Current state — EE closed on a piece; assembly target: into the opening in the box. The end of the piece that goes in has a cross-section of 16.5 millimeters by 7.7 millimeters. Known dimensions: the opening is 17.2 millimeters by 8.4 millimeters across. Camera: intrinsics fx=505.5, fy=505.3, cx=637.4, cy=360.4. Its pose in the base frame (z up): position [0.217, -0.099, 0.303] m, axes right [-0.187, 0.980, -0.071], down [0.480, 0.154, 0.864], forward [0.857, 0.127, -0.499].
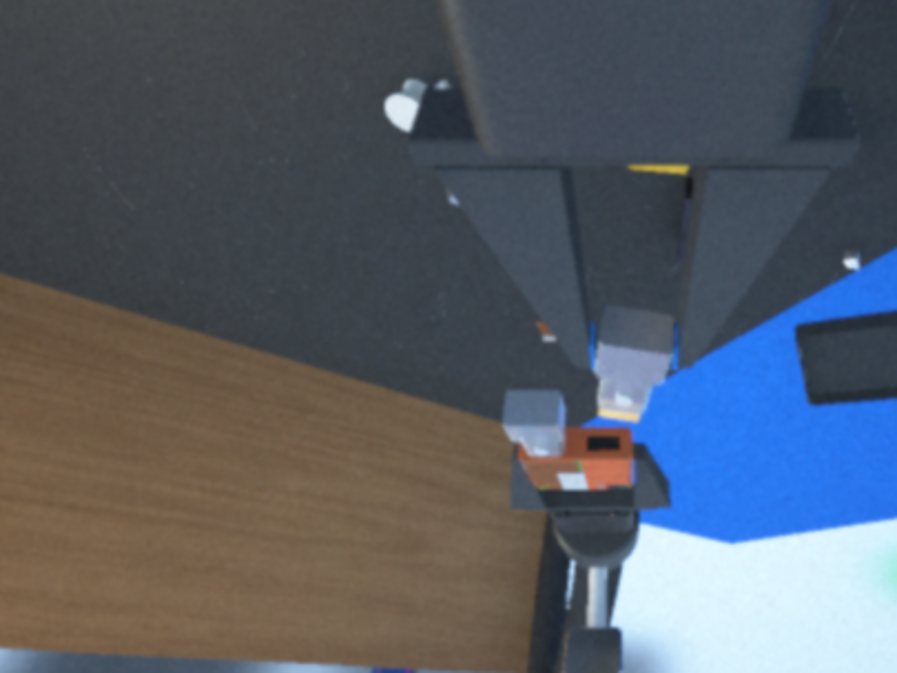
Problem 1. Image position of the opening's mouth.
x=603, y=443
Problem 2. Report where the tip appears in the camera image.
x=619, y=411
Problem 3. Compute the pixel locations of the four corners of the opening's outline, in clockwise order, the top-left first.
x=587, y=435, x=620, y=435, x=620, y=450, x=586, y=451
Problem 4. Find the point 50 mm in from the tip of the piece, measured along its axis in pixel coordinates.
x=636, y=338
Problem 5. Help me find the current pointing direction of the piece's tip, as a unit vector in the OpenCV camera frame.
[-0.14, 0.57, 0.81]
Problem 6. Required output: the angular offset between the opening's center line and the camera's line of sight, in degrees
21.1 degrees
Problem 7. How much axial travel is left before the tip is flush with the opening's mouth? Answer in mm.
Unclear from this far: roughly 38 to 65 mm. A closer look would settle it.
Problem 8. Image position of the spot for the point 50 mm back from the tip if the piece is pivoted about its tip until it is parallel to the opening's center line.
x=615, y=348
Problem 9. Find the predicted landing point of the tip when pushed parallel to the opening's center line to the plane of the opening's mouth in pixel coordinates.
x=622, y=455
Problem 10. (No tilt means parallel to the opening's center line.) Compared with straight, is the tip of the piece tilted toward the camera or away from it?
The tip is tilted 4.3° toward the camera.
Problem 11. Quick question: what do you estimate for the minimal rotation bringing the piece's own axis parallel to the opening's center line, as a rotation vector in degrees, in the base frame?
[-1, 6, 8]
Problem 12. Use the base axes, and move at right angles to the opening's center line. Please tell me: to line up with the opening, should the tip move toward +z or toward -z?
-z
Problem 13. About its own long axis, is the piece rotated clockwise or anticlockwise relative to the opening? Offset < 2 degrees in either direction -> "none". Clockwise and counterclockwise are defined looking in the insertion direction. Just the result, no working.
clockwise
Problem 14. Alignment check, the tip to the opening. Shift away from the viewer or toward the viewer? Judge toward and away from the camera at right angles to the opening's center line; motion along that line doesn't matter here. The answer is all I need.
away
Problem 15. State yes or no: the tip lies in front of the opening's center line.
yes
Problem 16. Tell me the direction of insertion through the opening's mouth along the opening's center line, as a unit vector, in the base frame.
[0.98, 0.18, 0.00]
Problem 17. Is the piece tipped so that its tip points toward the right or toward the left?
Its tip points toward the left.
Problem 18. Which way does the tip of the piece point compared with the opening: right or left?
Left
